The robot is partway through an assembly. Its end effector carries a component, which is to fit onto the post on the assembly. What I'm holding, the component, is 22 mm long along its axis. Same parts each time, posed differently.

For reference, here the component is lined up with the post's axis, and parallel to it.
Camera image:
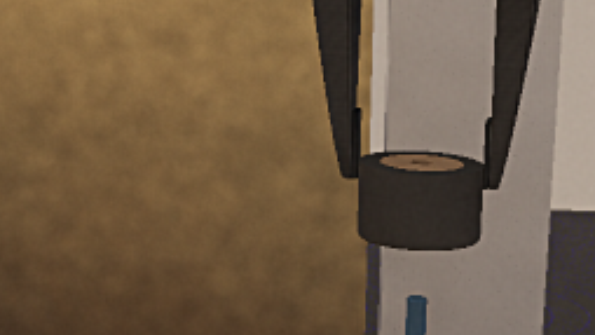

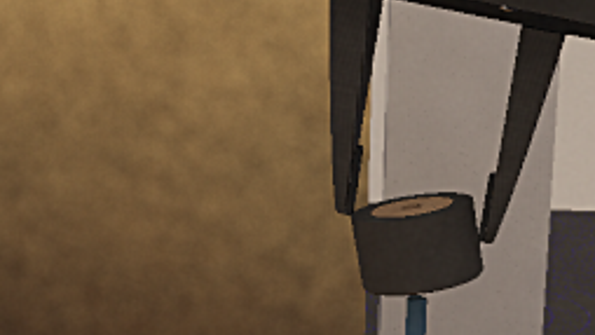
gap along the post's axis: 5.6 mm

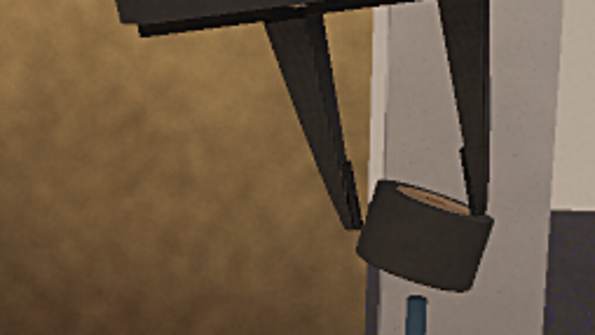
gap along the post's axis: 7.6 mm

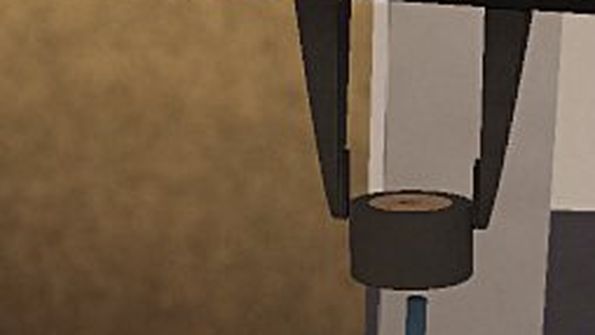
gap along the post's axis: 6.5 mm

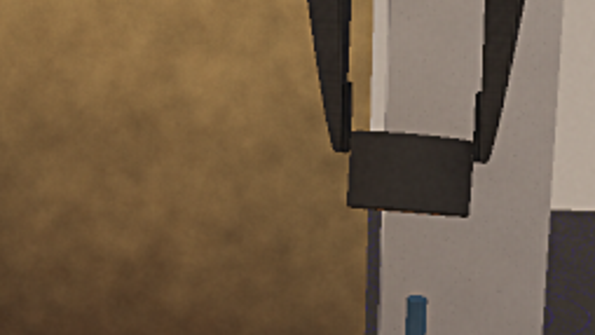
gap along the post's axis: 24.6 mm

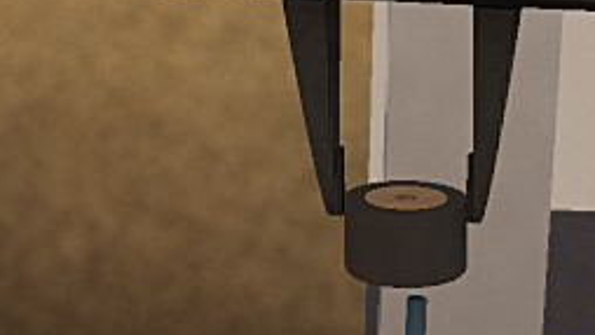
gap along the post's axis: 7.5 mm

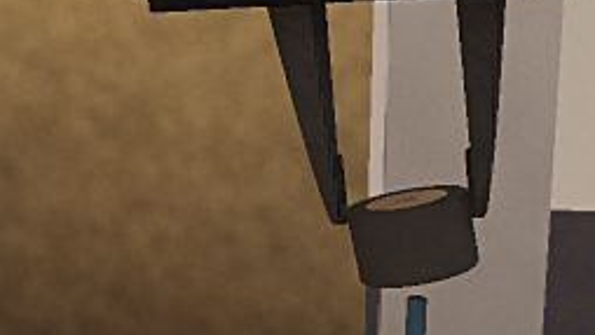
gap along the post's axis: 6.8 mm

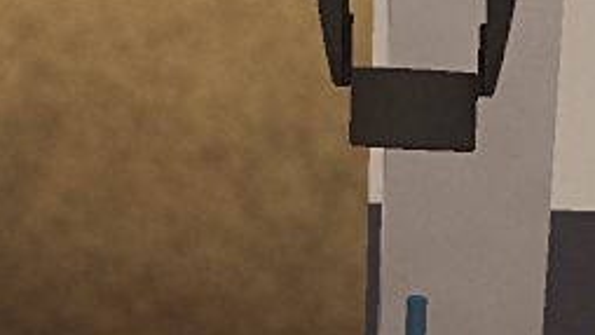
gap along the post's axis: 44.6 mm
